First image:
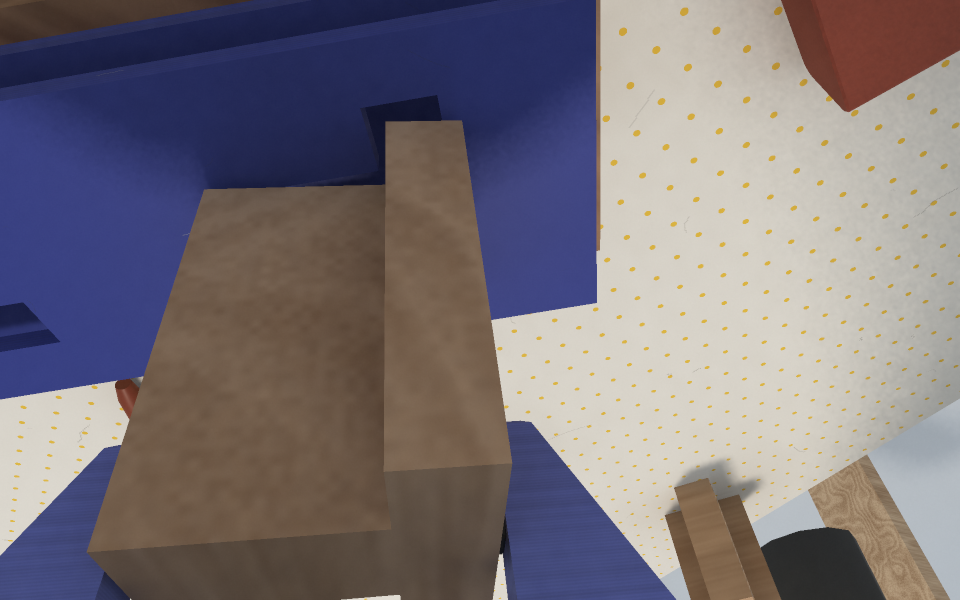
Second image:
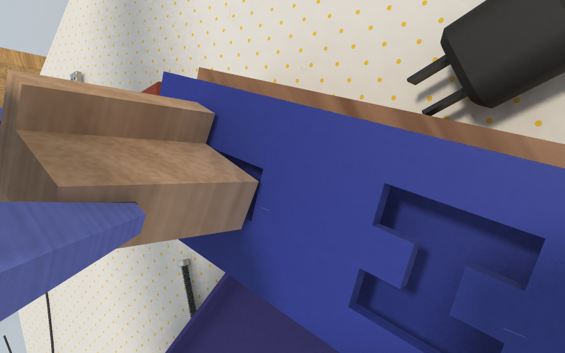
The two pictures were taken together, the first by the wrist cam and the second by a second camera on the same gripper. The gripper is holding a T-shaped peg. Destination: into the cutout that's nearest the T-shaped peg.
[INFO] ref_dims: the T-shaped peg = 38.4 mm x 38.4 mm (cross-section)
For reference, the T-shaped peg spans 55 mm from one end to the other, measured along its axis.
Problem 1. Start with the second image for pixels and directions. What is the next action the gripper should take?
Turn the T-shaped peg 10 deg counterclockwise, as seen from its back end. Then guide it straight in.
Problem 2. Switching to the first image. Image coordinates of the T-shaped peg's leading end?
[341, 228]
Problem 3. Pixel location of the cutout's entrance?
[341, 222]
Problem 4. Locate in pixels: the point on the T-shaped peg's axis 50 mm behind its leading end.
[317, 524]
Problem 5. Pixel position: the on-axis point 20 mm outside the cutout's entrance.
[334, 311]
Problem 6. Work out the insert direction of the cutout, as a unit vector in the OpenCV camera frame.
[-0.10, -0.72, 0.69]
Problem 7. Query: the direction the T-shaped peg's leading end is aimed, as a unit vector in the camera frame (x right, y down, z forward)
[-0.10, -0.72, 0.69]
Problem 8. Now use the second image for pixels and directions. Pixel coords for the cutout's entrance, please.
[217, 176]
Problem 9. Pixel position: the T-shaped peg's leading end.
[212, 176]
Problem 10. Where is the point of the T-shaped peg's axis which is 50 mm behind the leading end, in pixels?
[46, 178]
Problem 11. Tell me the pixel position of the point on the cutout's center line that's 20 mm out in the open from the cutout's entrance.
[165, 177]
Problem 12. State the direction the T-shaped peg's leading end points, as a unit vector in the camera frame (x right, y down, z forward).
[0.64, -0.01, 0.77]
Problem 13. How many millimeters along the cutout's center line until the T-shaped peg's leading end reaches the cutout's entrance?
2 mm
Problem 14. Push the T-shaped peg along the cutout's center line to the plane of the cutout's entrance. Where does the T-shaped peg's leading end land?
[217, 176]
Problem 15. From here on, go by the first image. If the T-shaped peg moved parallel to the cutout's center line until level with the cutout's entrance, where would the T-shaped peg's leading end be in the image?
[341, 221]
